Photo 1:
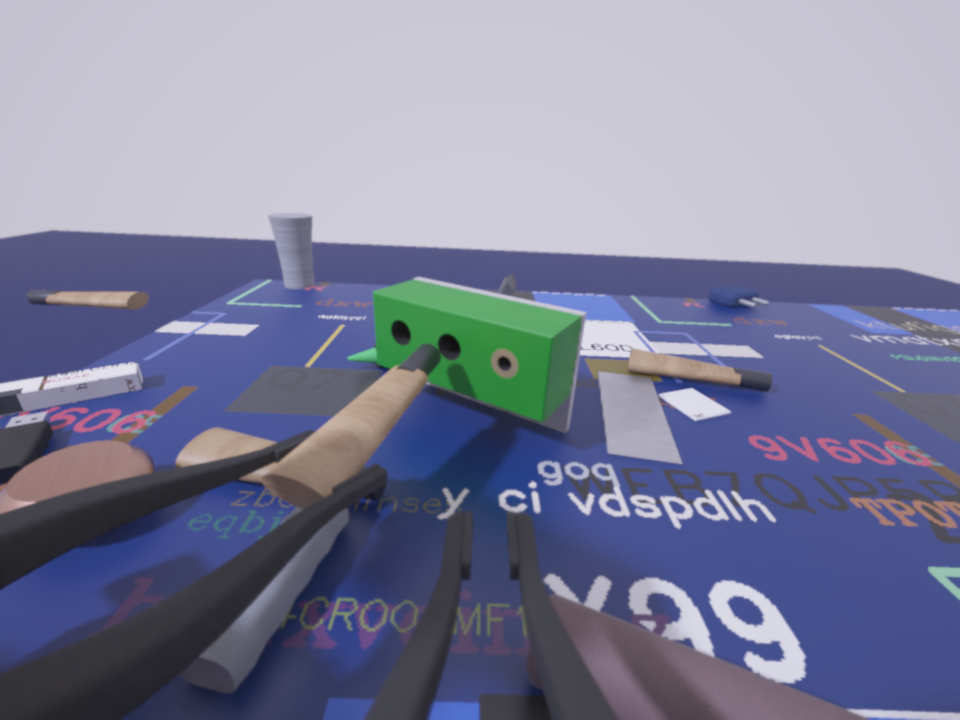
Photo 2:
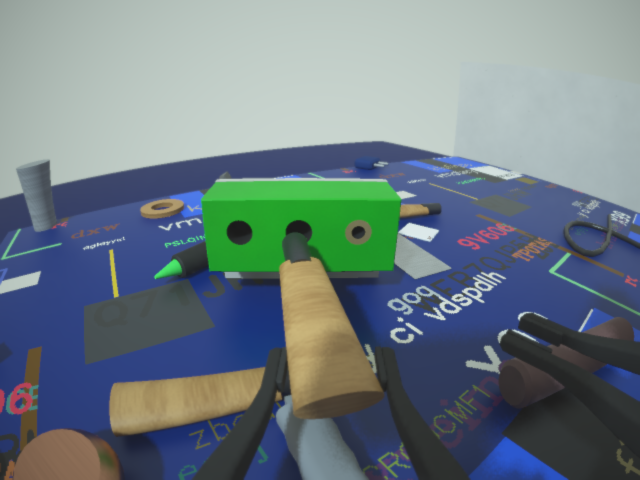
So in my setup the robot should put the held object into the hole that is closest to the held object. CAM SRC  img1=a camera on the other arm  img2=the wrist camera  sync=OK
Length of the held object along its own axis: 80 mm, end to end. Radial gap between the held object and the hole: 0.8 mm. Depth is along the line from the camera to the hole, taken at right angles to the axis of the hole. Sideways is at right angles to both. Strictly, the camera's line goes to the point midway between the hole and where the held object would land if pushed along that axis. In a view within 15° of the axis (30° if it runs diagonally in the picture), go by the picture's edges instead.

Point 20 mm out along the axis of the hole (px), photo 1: (420,362)
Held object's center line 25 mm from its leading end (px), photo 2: (303,278)

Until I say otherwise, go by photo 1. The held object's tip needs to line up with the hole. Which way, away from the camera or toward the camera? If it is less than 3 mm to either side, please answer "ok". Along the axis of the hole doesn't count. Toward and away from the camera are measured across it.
ok

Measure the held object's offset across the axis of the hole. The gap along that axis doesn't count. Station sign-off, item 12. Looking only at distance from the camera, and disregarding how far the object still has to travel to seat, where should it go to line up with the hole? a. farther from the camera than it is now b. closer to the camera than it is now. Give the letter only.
b

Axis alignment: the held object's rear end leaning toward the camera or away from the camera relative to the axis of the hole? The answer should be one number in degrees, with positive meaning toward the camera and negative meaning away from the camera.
3
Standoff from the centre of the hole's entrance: 11 mm
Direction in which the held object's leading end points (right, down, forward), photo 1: [0.39, -0.50, 0.78]
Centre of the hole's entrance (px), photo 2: (298,232)

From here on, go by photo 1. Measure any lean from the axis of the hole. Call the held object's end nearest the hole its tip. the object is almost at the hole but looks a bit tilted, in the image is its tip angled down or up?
its tip is angled up.
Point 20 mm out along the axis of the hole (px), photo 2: (298,251)
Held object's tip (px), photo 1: (429,354)
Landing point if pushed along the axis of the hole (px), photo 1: (445,346)
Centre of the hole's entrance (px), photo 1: (449,347)
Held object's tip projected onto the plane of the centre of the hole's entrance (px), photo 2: (294,232)
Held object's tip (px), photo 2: (294,242)

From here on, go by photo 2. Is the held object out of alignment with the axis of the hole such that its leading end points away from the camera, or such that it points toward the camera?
Toward
